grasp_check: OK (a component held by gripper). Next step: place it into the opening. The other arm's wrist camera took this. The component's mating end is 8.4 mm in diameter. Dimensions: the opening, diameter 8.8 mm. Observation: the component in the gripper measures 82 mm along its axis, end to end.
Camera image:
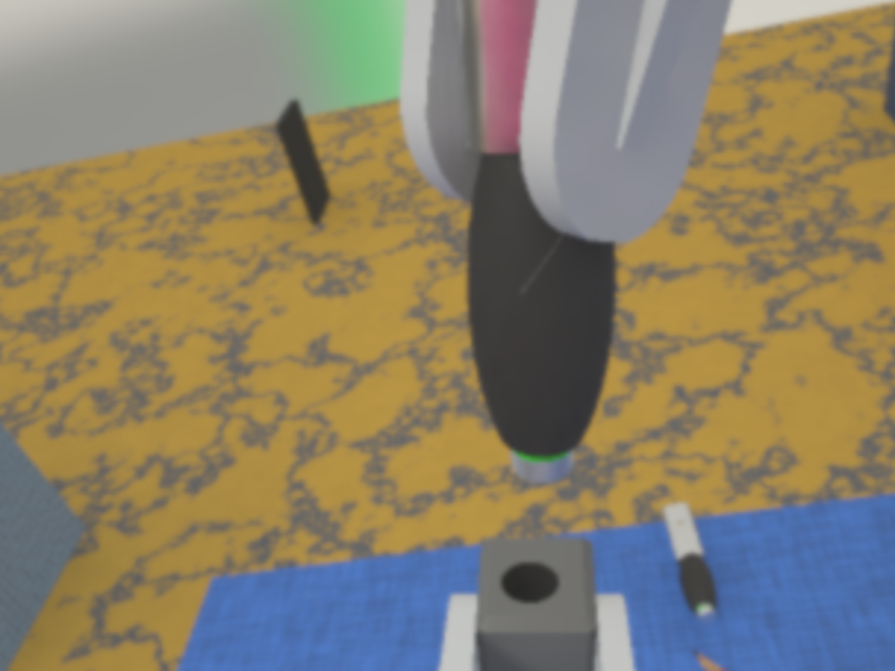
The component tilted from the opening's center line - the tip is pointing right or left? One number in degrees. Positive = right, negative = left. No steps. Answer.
0
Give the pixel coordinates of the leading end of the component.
(542, 465)
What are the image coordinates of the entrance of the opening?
(529, 581)
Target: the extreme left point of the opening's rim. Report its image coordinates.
(501, 581)
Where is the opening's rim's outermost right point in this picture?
(557, 581)
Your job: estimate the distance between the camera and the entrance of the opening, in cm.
12.4 cm
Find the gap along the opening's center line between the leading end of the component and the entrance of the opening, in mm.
21.5 mm
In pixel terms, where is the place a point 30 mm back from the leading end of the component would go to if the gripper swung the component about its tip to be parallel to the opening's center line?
(543, 247)
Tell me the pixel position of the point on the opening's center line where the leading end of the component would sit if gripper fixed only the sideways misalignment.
(528, 472)
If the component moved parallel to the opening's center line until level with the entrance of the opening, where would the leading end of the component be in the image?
(541, 574)
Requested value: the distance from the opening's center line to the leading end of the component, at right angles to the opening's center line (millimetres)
2.5 mm
